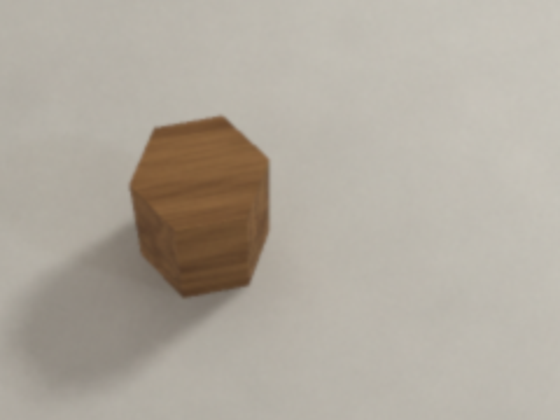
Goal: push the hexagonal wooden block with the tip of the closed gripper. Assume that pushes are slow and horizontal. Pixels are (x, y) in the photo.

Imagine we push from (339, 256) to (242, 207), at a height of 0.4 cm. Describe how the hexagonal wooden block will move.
It slides, and turns counterclockwise by about 50° (seen from above).
